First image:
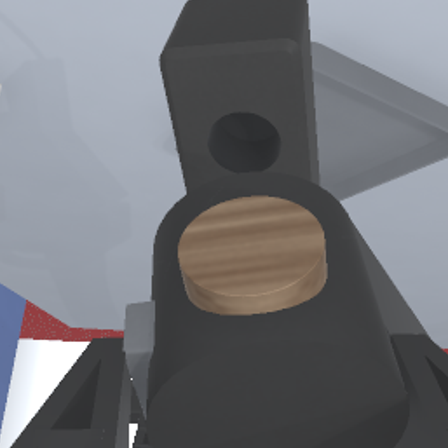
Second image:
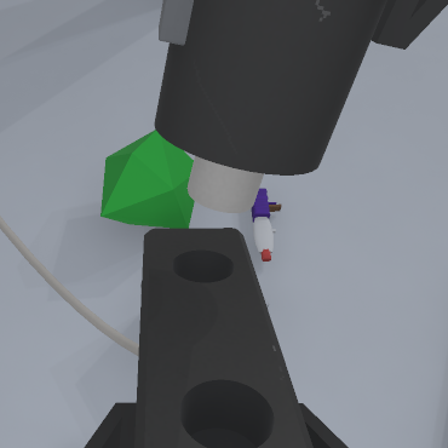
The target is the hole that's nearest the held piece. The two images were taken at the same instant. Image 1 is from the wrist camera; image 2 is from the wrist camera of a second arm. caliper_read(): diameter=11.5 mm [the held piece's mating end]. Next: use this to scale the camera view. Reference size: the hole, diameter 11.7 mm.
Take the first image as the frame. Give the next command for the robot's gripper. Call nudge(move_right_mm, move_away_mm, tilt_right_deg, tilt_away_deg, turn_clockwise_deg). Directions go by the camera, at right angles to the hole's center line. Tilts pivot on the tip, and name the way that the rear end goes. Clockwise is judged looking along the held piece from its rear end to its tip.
nudge(-2.3, -0.7, -11, 2, 0)

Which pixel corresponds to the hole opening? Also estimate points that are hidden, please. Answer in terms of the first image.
(243, 144)

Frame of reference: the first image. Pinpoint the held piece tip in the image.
(247, 205)

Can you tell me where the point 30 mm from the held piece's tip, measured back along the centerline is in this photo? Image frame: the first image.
(270, 380)

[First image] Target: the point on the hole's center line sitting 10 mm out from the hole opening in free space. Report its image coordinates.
(235, 181)

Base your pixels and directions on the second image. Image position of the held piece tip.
(219, 197)

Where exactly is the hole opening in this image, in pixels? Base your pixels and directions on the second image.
(202, 265)

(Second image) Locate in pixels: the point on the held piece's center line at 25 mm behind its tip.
(268, 32)

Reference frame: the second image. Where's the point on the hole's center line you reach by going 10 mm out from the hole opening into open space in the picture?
(205, 216)

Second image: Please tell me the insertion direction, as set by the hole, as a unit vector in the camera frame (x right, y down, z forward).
[0.02, 0.83, 0.56]

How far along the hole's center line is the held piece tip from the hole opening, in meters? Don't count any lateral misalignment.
0.014 m

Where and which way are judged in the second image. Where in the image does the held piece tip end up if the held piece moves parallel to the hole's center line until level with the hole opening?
(214, 269)

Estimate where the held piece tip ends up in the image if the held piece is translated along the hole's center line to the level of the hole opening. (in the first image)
(257, 150)
